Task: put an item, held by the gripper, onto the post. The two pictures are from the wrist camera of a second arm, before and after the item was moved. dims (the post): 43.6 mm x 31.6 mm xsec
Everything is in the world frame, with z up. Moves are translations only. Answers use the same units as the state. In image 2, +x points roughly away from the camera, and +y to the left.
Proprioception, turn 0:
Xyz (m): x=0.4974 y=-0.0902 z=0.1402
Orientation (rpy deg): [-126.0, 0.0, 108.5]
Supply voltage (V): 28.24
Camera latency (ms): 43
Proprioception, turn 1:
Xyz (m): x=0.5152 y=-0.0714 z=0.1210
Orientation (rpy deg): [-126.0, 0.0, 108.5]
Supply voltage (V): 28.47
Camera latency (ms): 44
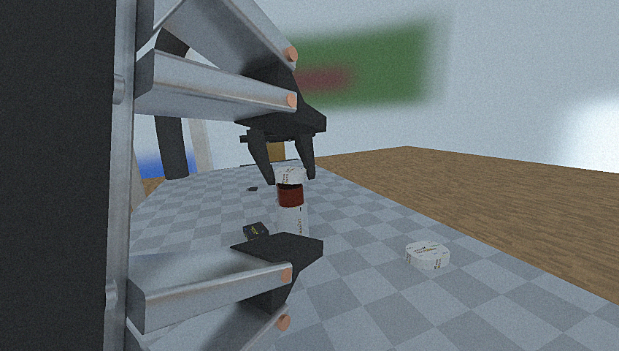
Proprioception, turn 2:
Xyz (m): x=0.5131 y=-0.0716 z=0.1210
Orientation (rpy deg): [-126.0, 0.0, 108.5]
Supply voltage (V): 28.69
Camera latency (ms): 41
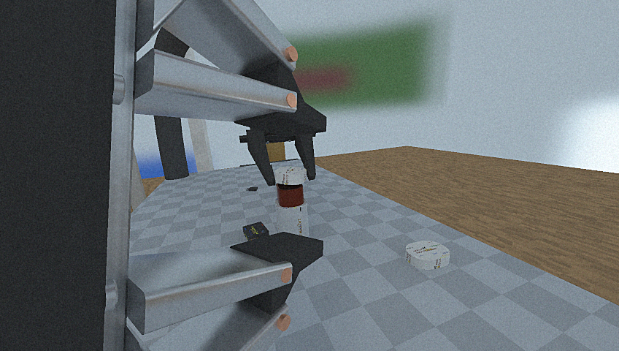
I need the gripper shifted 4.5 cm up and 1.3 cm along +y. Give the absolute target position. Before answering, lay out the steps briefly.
Now at x=0.5131 y=-0.0716 z=0.1210
Move by x=0.0000 y=0.0130 z=0.0450
x: 0.5131 + 0.0000 = 0.5131
y: -0.0716 + 0.0130 = -0.0586
z: 0.1210 + 0.0450 = 0.1660
So: x=0.5131 y=-0.0586 z=0.1660

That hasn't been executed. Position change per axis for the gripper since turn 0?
x=0.0157 y=0.0186 z=-0.0192
